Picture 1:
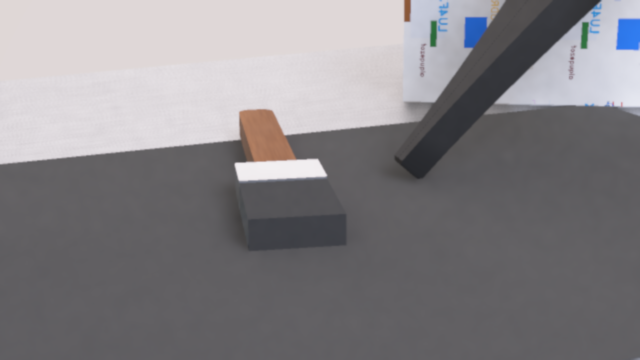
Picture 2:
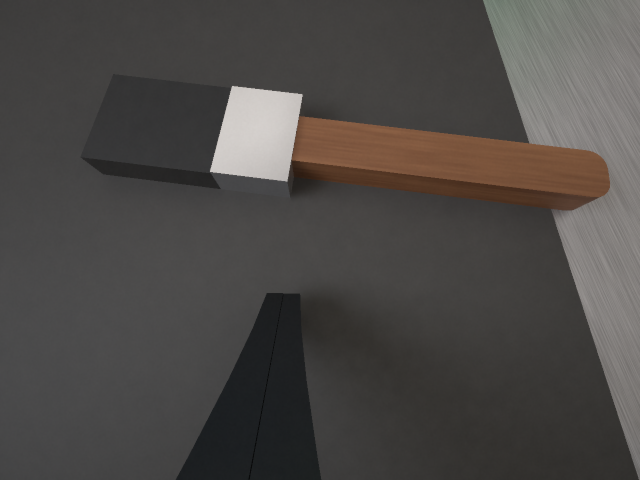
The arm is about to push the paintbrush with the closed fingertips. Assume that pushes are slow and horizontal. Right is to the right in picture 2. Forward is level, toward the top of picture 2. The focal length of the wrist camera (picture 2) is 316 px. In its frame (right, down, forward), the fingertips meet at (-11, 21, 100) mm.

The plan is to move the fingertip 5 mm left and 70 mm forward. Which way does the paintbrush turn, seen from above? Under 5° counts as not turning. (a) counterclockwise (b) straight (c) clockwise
c
